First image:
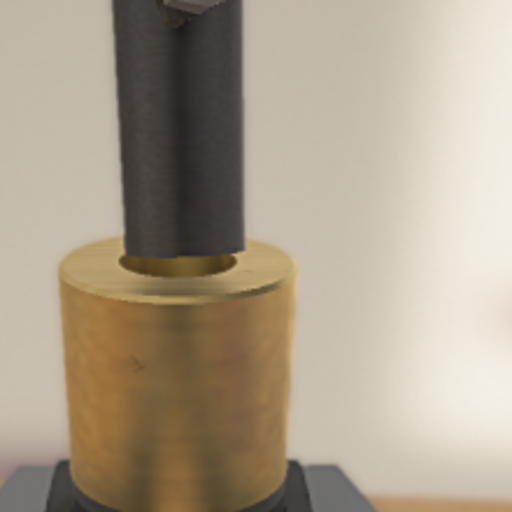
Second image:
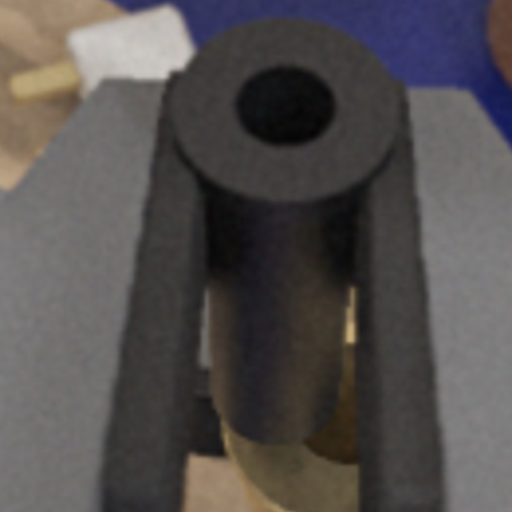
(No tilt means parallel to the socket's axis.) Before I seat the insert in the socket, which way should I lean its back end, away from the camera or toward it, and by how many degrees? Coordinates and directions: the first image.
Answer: Toward the camera, by 10 degrees.
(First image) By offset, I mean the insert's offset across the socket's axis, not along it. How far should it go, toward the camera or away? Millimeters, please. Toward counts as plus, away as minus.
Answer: -5 mm
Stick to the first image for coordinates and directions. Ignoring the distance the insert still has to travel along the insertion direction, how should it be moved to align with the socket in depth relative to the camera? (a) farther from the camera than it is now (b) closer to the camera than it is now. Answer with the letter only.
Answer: a
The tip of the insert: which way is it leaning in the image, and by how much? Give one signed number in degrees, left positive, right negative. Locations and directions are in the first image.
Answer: -2°
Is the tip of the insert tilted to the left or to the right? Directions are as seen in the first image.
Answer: The tip is tilted to the right.
